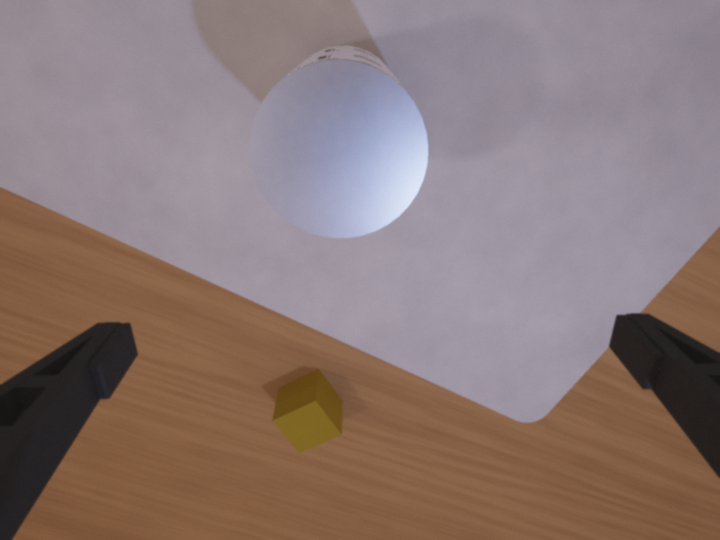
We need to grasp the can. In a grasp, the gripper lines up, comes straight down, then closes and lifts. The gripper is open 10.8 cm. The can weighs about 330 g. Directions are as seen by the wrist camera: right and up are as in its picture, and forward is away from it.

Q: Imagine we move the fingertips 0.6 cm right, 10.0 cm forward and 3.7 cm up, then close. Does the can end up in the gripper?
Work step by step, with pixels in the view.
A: Open fingertips: (254, 219) and (508, 215)
Their height above the table: 10.7 cm
Way in: clear.
The fingers overlap it by 1.5 cm from their tips.
They meet a corner or a slope.
That's too steep for friction to hold.
Answer: No
